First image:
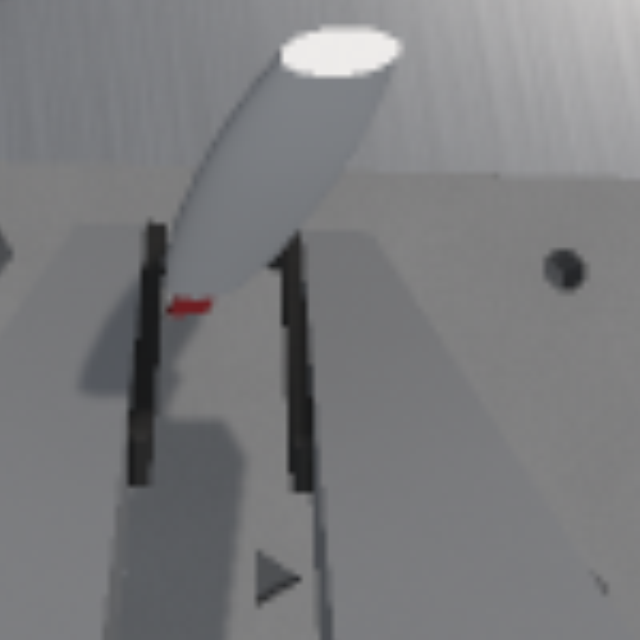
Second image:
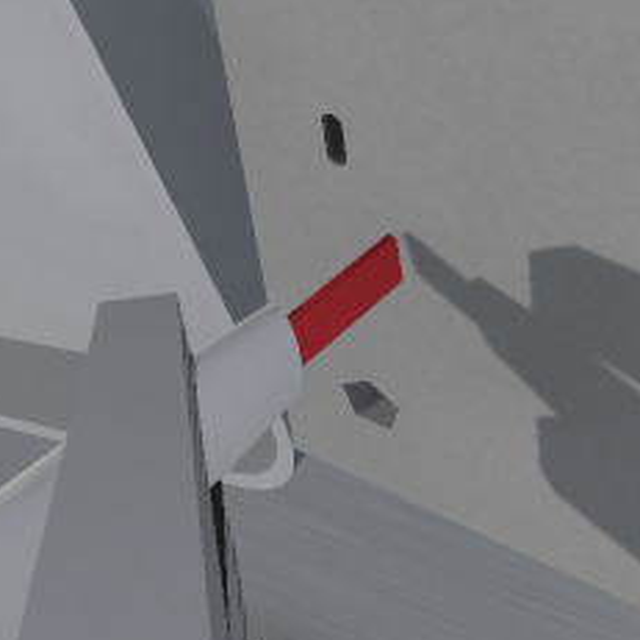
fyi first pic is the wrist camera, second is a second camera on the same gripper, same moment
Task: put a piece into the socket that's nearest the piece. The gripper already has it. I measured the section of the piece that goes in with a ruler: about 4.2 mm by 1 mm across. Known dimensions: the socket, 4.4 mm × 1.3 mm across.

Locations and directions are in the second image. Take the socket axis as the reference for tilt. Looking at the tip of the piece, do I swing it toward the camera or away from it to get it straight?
Toward
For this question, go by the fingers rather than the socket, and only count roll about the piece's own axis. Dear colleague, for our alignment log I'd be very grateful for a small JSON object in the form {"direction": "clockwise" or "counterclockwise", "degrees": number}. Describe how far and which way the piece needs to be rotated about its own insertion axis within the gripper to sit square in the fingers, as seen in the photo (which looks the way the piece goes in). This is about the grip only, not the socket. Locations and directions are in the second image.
{"direction": "clockwise", "degrees": 9.0}
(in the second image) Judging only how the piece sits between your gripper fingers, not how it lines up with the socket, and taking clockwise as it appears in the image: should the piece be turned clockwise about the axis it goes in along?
Yes
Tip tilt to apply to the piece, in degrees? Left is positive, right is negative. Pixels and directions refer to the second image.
+10.4°
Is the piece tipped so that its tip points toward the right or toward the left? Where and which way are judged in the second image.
Its tip points toward the right.
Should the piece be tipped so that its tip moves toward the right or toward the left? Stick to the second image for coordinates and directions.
Its tip should move toward the left.
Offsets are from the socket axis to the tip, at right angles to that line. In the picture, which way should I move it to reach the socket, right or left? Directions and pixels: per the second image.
left
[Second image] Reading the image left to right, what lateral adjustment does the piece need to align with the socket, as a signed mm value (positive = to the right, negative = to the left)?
-8.7 mm
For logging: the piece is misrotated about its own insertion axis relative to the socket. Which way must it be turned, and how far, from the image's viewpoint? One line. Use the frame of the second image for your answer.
clockwise 8.5 degrees
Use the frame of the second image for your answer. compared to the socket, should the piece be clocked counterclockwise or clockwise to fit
clockwise
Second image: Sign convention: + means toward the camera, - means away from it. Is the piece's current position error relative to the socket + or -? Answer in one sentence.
The error is -.
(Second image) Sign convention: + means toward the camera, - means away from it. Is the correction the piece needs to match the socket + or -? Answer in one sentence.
The correction is +.
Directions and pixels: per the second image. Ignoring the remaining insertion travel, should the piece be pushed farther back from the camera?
No.
